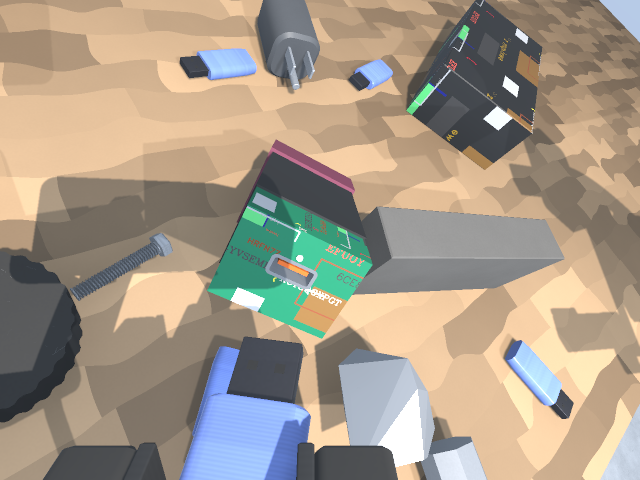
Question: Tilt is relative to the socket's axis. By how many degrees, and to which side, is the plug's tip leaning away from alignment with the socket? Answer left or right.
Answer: 6 degrees, right
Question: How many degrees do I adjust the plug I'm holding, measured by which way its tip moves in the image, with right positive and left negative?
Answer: -6°
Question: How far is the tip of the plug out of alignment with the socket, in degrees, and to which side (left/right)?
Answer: 6 degrees, right
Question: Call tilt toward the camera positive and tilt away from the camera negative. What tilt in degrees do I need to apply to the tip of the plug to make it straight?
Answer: -22°
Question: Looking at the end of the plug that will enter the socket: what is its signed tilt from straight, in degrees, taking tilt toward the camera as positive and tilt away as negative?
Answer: 22°
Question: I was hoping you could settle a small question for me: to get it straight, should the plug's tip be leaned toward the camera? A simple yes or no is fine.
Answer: No
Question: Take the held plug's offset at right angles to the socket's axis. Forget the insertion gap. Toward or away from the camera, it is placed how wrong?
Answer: Too much toward the camera
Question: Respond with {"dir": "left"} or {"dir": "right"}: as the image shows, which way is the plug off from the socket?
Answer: {"dir": "left"}
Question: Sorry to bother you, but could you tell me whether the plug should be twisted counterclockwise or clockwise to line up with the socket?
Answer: Clockwise
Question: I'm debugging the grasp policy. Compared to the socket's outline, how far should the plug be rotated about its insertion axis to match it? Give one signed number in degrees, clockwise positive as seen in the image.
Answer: 28°
